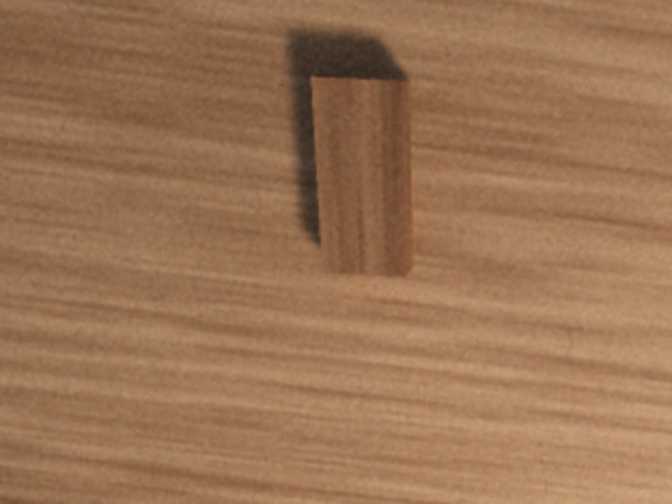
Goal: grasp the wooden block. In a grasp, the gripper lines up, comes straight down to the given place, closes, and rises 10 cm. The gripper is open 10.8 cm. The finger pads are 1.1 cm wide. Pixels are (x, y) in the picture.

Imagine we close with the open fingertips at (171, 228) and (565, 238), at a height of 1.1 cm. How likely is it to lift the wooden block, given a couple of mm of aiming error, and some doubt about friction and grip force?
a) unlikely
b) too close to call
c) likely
b
